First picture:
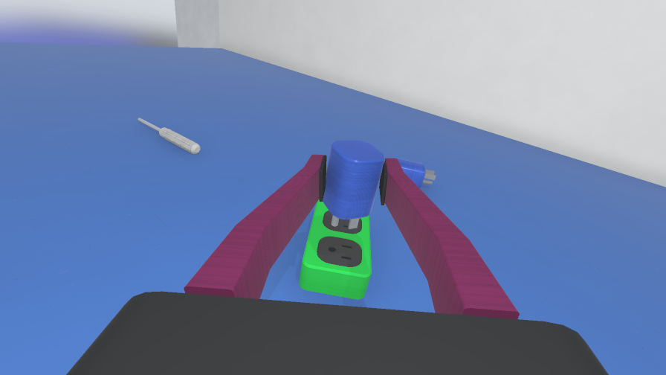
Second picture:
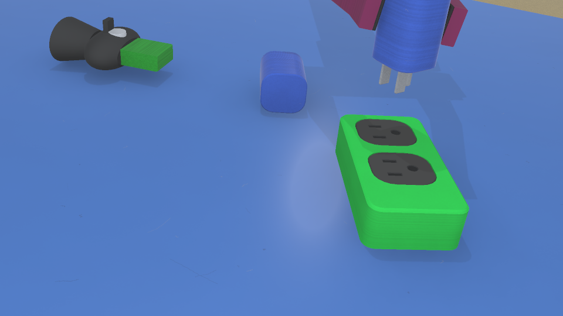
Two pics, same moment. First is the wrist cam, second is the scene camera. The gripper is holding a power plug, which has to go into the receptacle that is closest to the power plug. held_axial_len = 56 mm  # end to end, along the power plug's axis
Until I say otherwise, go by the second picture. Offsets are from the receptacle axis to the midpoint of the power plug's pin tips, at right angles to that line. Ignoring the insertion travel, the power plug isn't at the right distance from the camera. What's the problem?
It's too far from the camera.
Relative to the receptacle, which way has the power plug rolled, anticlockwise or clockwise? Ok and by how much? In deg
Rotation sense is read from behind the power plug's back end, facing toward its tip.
30 deg anticlockwise
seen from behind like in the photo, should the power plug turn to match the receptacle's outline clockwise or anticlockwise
clockwise
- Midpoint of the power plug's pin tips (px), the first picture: (341, 223)
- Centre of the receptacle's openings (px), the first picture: (339, 250)
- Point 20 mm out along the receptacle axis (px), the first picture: (344, 229)
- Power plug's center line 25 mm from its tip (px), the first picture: (348, 193)
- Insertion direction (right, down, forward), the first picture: [-0.16, 0.86, 0.49]
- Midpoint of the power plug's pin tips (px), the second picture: (398, 86)
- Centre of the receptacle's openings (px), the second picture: (385, 131)
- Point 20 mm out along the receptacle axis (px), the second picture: (391, 100)
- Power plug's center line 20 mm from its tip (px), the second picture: (404, 52)
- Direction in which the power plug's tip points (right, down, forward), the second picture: [-0.08, 0.85, 0.52]
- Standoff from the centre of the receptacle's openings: 27.2 mm
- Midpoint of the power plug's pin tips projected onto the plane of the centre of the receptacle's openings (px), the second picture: (389, 129)
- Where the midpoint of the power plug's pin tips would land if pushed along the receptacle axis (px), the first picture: (335, 253)
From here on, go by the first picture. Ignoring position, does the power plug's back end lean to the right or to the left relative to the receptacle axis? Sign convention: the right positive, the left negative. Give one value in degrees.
0
